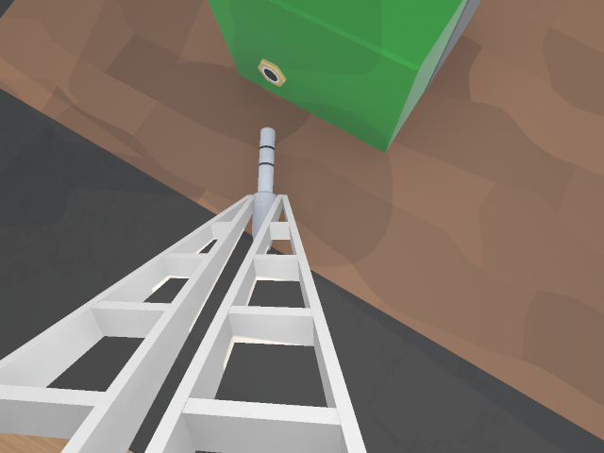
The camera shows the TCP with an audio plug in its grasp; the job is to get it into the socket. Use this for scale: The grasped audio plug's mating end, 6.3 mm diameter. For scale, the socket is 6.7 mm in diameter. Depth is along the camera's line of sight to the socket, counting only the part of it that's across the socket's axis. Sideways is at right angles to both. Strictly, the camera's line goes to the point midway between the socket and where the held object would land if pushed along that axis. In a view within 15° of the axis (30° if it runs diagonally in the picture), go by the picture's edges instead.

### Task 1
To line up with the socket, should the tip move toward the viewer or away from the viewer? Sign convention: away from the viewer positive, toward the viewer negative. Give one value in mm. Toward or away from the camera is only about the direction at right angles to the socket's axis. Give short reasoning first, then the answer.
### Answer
Tip at (268, 129), socket at (270, 75)
Gap along the axis ≈ 17.7 mm
Pushed straight in, it lands at (289, 97)
Its miss has a component of 4.8 px away from the viewer
Scale that way ≈ 0.98 px/mm
Offset = 4.8 / 0.98 = 4.9 mm
Answer: -4.9

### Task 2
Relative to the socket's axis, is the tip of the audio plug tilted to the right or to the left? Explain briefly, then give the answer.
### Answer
Tip at (268, 129)
30 mm back along its center line: (265, 195)
If it were straight, that would be at (229, 185)
The difference has a component of 33.4 px to the right
At about 2.38 px/mm, that's 33.4 / 2.38 = 14.0 mm
Its tail end leans asin(14.0 / 30) = 28° that way, so its tip points to the left
Answer: left

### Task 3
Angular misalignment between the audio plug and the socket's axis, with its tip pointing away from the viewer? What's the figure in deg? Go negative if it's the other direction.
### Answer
+15

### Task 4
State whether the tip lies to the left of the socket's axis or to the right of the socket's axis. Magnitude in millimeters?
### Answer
right, 11.8 mm

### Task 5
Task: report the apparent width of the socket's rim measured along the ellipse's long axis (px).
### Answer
17 px

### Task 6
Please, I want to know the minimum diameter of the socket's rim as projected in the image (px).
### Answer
7 px

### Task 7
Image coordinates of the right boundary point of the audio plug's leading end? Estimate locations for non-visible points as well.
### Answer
(272, 130)

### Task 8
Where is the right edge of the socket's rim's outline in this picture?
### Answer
(277, 80)

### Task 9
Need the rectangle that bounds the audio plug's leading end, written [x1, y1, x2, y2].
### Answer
[263, 126, 273, 131]

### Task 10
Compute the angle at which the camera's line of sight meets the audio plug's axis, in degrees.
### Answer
63°

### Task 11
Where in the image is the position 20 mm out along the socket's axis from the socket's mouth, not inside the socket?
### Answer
(244, 112)

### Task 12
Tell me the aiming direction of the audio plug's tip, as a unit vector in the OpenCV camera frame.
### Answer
[0.02, -0.98, 0.17]

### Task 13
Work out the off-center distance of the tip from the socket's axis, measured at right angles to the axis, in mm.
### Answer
12.8 mm
